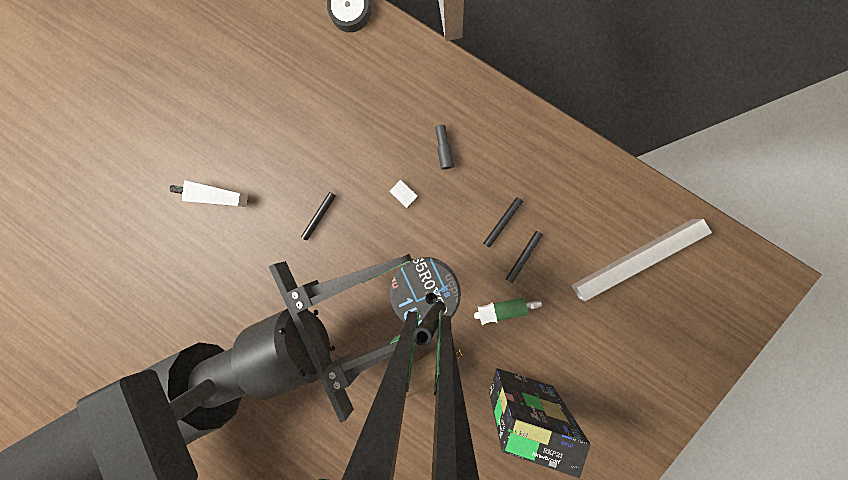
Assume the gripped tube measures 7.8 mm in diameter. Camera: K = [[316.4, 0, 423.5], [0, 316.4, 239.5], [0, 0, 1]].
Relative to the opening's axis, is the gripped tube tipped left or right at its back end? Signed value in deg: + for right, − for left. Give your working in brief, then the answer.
Tip at [439, 307]
50 mm back along its center line: [424, 333]
If it were straight, that would be at [440, 333]
The difference has a component of 16.5 px left
At about 2.34 px/mm, that's 16.5 / 2.34 = 7.1 mm
Its back end leans asin(7.1 / 50) = 8° that way, so its tip points right
Answer: -8
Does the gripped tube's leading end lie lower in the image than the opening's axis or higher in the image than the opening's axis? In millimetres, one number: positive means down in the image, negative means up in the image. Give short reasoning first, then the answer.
Tip at [439, 307], opening at [431, 298]
Gap along the axis ≈ 25.4 mm
Pushed straight in, it lands at [439, 299]
Its miss has a component of 0.8 px down in the image
Scale that way ≈ 1.5 px/mm
Offset = 0.8 / 1.5 = 0.5 mm
Answer: 0.5
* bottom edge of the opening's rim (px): [431, 304]
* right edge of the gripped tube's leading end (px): [446, 307]
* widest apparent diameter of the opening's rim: 12 px
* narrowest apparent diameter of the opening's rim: 12 px
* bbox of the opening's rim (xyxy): [425, 292, 437, 304]
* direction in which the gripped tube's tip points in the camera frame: [0.18, -0.01, 0.98]
